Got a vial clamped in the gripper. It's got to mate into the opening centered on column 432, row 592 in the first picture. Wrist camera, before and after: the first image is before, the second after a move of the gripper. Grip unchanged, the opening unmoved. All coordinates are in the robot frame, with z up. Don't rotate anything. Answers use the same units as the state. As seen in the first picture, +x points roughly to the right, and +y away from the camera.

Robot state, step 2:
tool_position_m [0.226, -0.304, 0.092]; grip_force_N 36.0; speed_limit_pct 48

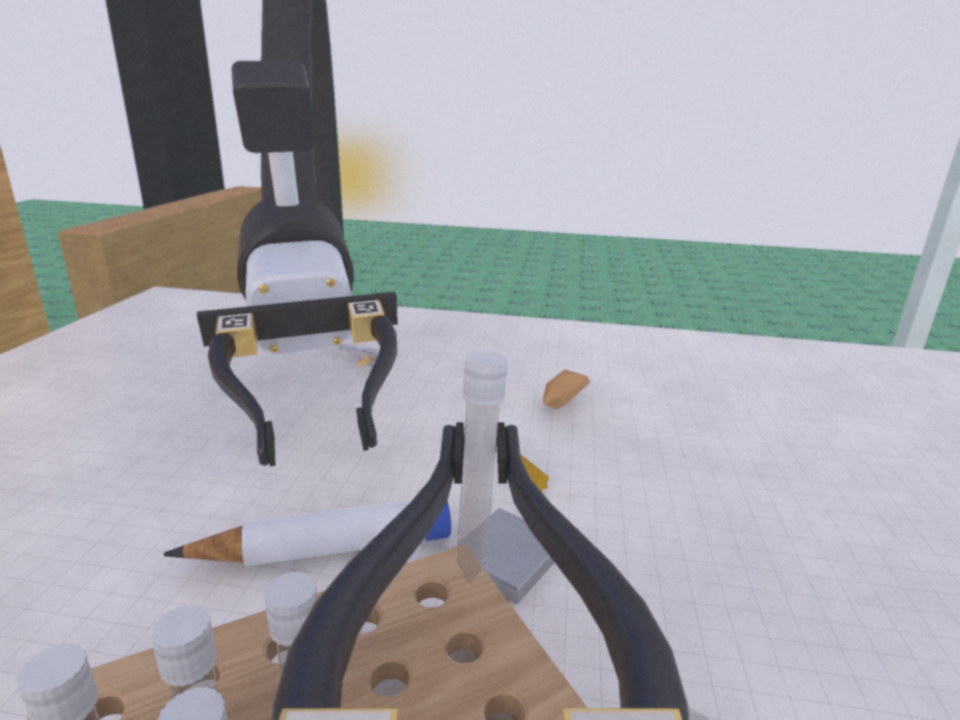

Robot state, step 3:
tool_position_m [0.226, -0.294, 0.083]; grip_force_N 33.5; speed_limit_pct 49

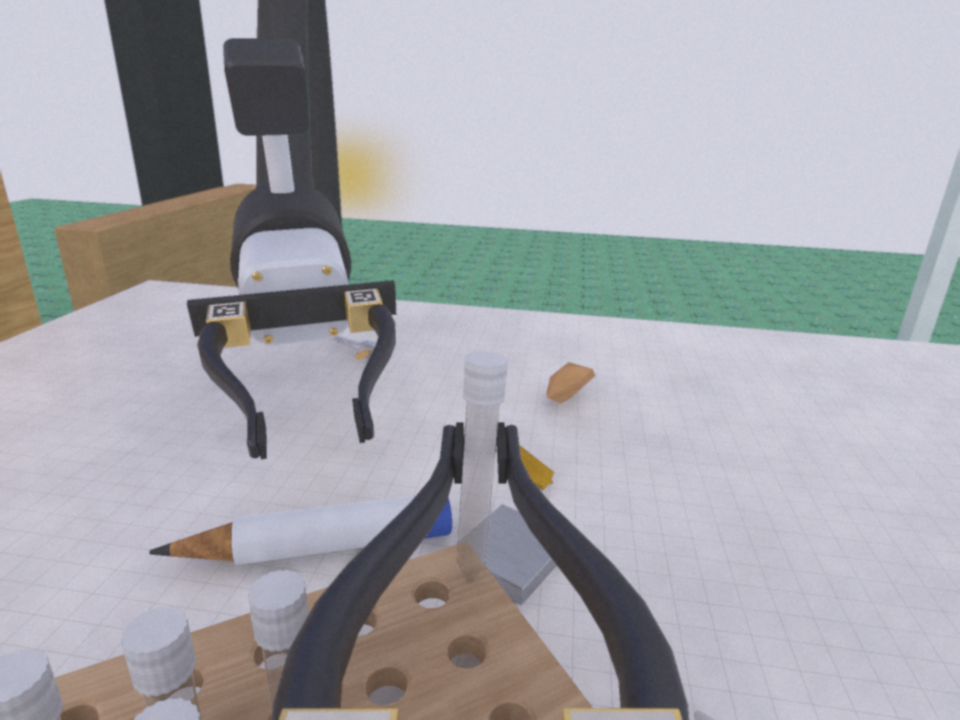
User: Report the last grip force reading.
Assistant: 33.5 N
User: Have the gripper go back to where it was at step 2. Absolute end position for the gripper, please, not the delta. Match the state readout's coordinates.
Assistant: [0.226, -0.304, 0.092]
